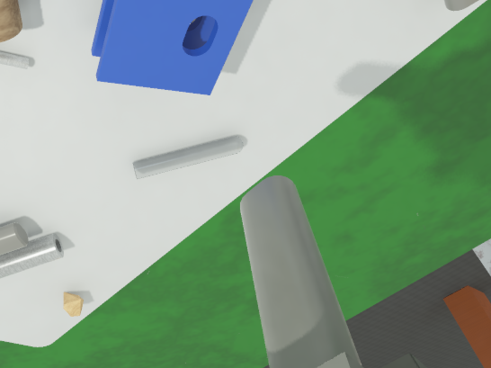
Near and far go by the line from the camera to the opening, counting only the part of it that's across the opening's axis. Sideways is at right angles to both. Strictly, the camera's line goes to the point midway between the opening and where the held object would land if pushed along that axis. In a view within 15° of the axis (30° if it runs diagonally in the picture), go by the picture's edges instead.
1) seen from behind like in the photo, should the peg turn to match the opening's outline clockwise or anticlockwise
anticlockwise
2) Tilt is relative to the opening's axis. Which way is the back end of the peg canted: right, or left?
It's canted left.
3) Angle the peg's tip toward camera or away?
toward
